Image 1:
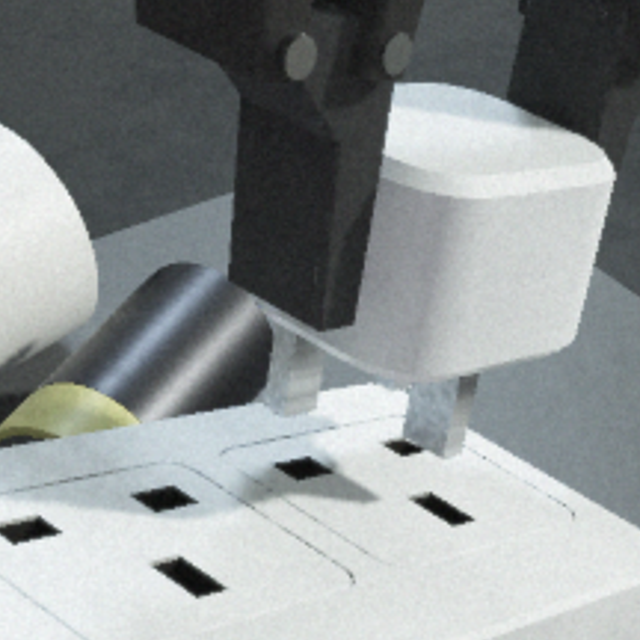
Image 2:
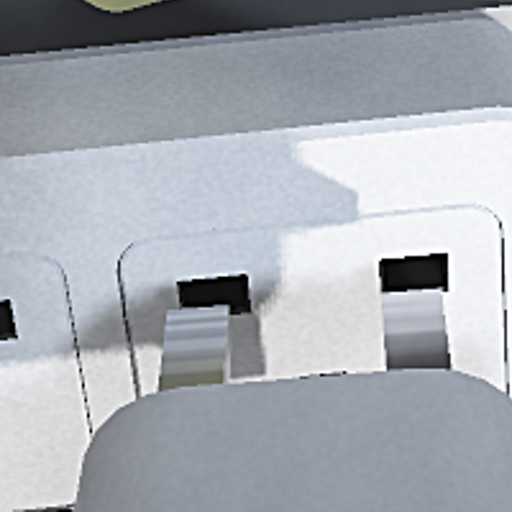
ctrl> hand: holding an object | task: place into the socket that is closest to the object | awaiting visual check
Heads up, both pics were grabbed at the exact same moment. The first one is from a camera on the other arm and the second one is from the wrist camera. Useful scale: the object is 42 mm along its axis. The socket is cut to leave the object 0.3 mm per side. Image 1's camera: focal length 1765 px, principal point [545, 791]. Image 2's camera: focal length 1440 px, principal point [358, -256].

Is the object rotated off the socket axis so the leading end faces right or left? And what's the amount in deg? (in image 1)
Right, 2°
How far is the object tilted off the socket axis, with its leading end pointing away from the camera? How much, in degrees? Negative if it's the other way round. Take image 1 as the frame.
2
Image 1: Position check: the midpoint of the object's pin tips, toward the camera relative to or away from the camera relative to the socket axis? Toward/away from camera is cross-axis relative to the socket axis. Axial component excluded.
Away
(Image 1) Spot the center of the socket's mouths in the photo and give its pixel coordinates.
[403, 485]
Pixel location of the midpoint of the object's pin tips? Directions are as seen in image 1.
[392, 425]
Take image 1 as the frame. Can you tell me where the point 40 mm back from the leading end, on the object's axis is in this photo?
[447, 142]
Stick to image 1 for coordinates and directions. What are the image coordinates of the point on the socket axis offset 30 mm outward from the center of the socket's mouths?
[451, 285]
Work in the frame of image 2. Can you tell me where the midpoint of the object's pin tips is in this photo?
[313, 383]
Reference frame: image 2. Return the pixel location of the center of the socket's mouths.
[321, 354]
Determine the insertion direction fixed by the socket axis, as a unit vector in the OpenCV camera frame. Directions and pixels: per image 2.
[-0.08, -0.34, 0.94]
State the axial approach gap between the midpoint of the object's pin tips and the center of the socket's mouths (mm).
8 mm
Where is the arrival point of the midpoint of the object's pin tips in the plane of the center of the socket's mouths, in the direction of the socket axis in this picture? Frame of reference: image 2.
[309, 329]
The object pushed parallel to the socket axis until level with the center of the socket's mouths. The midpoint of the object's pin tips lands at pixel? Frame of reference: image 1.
[380, 475]
